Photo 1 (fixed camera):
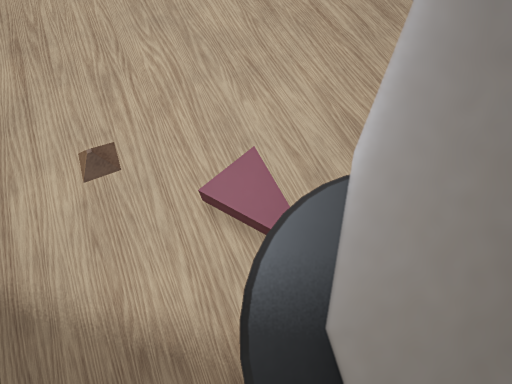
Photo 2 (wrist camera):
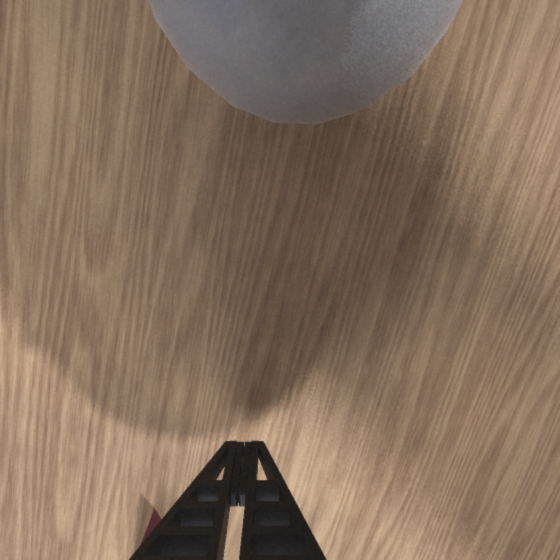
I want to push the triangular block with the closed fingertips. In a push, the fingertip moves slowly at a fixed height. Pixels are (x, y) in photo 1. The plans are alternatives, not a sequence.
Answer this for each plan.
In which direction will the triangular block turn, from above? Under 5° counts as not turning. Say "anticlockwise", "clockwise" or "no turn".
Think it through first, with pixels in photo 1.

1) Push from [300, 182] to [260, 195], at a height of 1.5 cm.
Center of mass: [254, 198]
The line of the push goes through the center of mass.
That leaves almost no lever to turn it.
Answer: no turn

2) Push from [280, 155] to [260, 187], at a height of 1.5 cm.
Center of mass: [254, 198]
The line of the push goes through the center of mass.
The fingertip meets that side 34° from head-on, so it slides along it, and the force ends up right of the center of mass.
That turns it counterclockwise.
Answer: anticlockwise

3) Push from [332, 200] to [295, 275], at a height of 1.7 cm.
Center of mass: [254, 198]
Looking along the push, its line passes 5.8 cm left of the center of mass.
Pushing on the left turns it clockwise.
Answer: clockwise

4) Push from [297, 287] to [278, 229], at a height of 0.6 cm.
Center of mass: [254, 198]
Looking along the push, its line passes 1.2 cm right of the center of mass.
Pushing on the right turns it counterclockwise.
Answer: anticlockwise

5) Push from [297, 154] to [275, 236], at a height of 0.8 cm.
Center of mass: [254, 198]
Looking along the push, its line passes 2.5 cm left of the center of mass.
Pushing on the left turns it clockwise.
Answer: clockwise
